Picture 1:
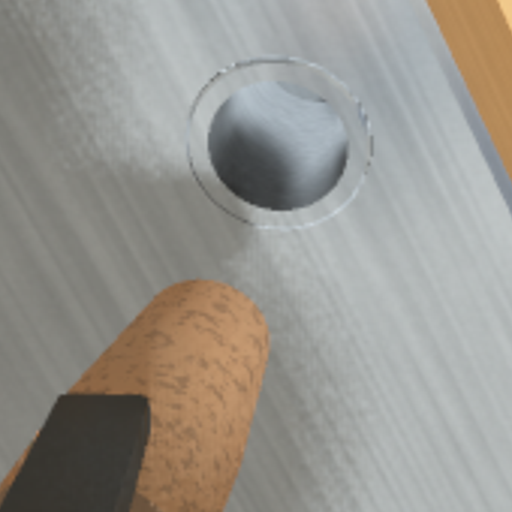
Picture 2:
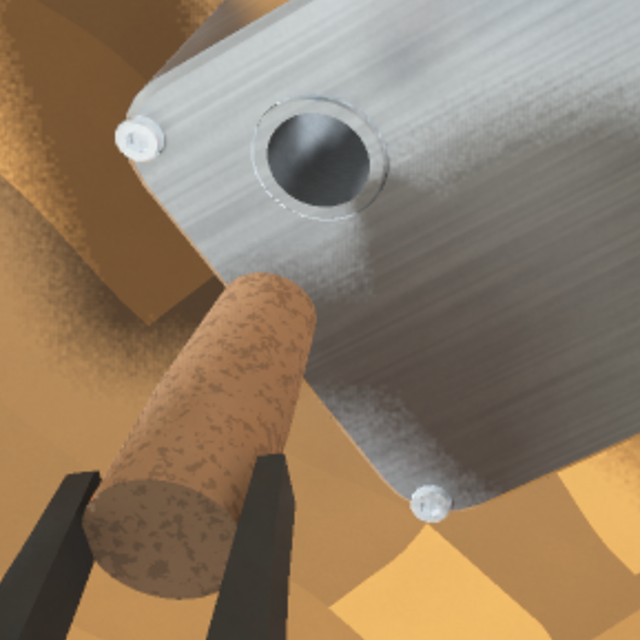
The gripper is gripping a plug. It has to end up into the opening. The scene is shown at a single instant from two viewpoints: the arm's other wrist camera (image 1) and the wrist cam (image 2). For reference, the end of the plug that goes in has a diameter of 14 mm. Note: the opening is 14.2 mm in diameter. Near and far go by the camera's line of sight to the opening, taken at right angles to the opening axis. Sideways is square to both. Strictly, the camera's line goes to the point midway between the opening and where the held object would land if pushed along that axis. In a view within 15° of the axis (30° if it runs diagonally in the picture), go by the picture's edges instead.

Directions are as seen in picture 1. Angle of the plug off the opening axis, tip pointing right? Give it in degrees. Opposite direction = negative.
+3

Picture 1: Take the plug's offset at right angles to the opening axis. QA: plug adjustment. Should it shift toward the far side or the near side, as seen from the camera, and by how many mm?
Near side, 4 mm

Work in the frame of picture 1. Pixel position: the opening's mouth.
(278, 146)

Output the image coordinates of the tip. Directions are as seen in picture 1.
(205, 338)

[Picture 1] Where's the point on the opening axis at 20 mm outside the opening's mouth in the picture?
(249, 217)

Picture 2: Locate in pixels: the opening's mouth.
(318, 160)

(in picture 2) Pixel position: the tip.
(268, 313)

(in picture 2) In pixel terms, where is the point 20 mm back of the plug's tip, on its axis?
(217, 424)

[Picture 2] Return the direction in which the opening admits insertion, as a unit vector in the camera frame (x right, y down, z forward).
[0.03, -0.49, 0.87]

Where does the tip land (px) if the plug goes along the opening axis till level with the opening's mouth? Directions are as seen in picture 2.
(344, 166)

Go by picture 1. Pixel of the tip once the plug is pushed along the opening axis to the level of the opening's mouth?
(268, 177)

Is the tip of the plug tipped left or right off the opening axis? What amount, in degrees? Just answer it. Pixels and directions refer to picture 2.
left, 2°
